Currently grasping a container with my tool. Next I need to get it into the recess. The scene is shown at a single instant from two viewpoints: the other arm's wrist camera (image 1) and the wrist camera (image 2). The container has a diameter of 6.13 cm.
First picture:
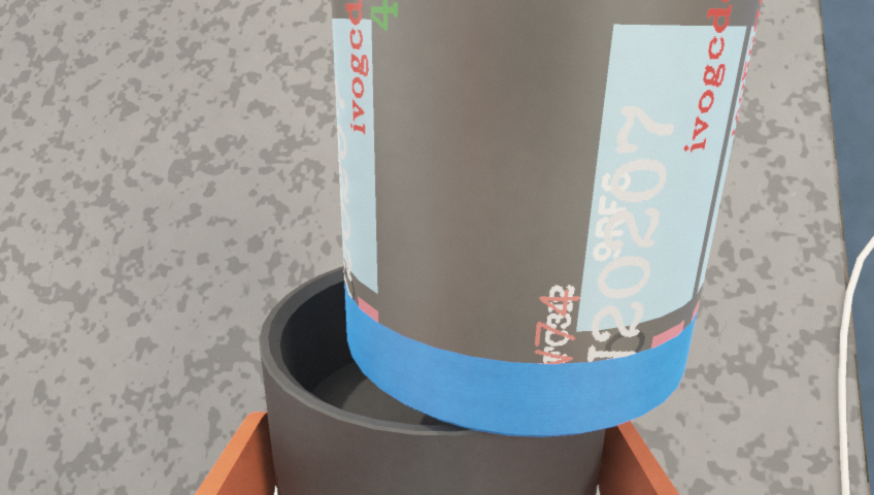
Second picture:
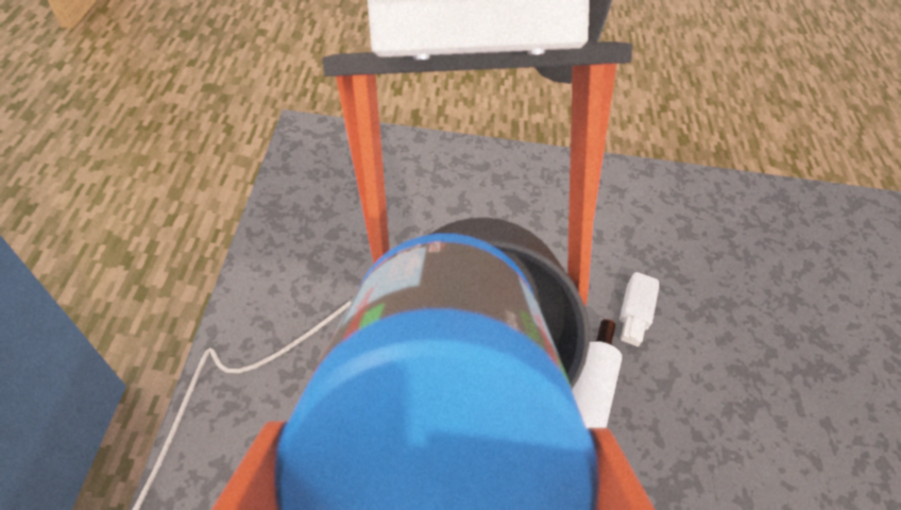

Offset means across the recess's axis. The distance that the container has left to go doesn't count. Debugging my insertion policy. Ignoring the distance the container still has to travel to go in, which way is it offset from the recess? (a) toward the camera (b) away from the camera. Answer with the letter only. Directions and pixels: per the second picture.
a
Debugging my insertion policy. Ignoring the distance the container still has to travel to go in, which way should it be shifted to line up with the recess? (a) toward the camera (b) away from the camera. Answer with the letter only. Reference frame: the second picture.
b
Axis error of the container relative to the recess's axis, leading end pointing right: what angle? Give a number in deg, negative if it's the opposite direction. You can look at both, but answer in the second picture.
0
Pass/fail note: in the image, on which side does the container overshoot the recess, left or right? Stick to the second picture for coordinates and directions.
Left
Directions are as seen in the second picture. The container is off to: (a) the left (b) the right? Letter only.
a
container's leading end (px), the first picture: (510, 334)
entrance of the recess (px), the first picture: (438, 317)
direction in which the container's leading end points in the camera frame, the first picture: [-0.02, 0.93, 0.37]
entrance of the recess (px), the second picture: (486, 341)
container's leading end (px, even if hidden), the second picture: (445, 321)
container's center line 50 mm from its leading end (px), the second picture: (441, 392)
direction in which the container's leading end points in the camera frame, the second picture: [0.01, -0.24, 0.97]
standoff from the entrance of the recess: 1.0 mm
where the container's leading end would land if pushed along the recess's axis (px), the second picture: (445, 320)
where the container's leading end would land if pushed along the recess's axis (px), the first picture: (510, 338)
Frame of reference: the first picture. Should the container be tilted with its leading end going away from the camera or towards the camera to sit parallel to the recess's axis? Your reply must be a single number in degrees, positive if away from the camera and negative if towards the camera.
0
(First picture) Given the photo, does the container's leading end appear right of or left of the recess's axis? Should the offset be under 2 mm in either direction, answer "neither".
right
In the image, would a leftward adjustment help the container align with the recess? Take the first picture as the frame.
Yes
